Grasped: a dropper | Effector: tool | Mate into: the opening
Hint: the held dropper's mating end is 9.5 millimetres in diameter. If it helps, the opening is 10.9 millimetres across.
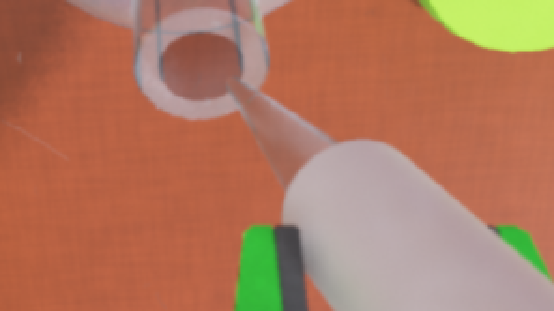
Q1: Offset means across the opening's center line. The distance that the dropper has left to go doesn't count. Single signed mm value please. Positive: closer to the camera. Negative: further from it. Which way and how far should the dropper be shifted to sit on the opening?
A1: 2
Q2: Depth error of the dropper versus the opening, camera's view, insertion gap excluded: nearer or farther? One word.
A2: farther
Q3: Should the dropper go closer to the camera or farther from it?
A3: Closer
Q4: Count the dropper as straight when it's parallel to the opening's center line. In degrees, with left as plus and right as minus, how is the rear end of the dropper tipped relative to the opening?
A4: -14.2°
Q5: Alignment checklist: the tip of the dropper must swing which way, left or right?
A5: right
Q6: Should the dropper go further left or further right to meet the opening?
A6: left
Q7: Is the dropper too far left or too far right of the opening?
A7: right
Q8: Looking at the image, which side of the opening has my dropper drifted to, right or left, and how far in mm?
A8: Right, 4 mm
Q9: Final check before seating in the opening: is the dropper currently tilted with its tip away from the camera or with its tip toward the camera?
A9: It is tilted with its tip 16.2° away from the camera.
